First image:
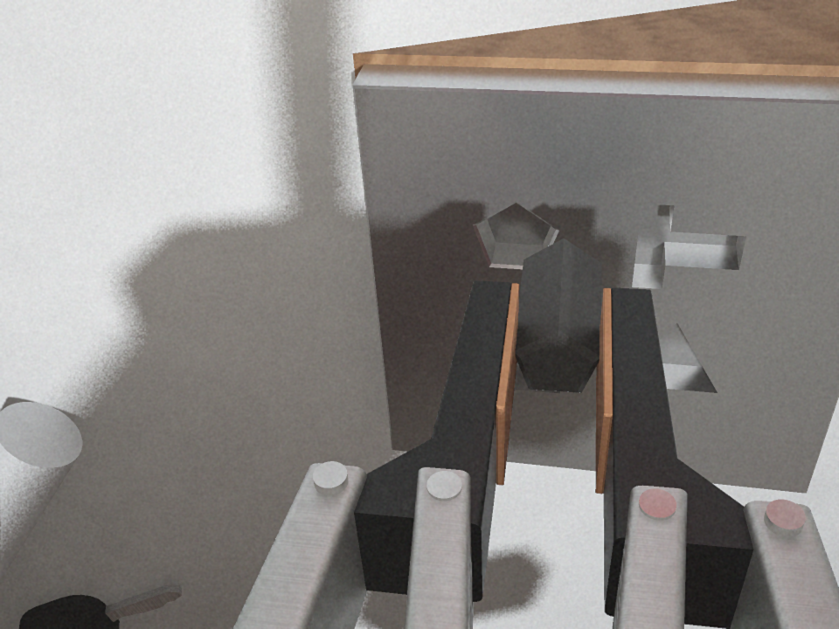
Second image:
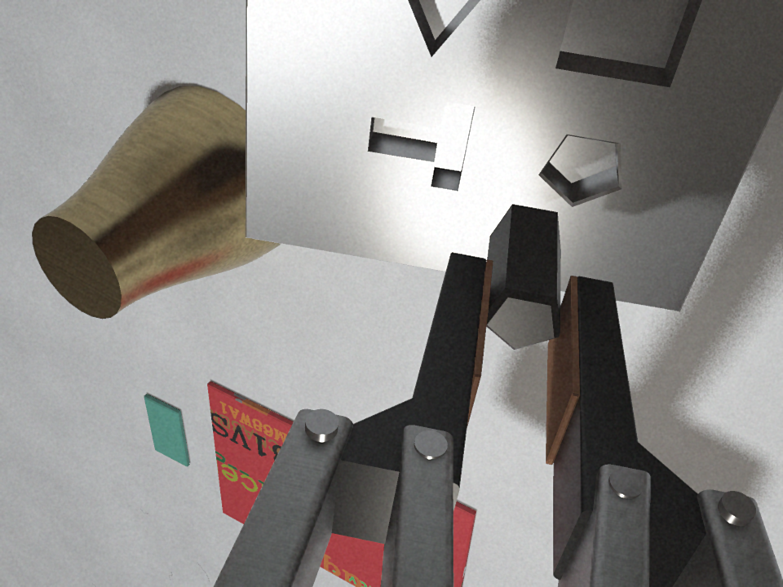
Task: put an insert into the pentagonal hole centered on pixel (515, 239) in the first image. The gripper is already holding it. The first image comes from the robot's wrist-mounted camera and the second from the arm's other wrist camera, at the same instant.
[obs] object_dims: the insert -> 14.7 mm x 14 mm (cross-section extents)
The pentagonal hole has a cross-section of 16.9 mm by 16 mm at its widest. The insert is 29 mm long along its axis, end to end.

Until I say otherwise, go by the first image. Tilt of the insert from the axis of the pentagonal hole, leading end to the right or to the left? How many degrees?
Left, 2°

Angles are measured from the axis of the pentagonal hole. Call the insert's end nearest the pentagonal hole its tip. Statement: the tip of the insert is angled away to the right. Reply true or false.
false

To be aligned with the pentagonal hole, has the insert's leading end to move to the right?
No

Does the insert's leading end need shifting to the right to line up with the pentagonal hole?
No

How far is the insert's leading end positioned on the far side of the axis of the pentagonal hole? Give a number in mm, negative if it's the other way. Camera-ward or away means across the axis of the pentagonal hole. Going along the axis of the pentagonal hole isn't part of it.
-7

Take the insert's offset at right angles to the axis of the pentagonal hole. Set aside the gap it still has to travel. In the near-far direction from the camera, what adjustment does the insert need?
Move it farther from the camera.

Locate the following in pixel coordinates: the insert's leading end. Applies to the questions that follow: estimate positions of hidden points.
(562, 268)

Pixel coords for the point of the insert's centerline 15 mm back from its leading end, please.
(559, 317)

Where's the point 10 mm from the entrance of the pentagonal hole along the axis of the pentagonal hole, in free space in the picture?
(510, 267)

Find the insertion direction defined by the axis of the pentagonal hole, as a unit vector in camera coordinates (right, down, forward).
[0.19, -0.63, 0.75]

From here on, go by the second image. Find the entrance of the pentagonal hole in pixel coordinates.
(583, 170)

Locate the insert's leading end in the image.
(527, 229)

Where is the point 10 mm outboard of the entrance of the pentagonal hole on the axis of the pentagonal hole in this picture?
(586, 196)

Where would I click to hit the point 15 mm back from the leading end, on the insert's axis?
(525, 275)

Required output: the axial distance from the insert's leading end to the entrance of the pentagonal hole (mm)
17 mm

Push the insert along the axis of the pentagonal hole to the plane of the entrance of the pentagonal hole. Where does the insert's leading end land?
(528, 184)

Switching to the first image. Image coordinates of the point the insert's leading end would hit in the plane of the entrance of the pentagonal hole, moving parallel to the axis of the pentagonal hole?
(567, 219)
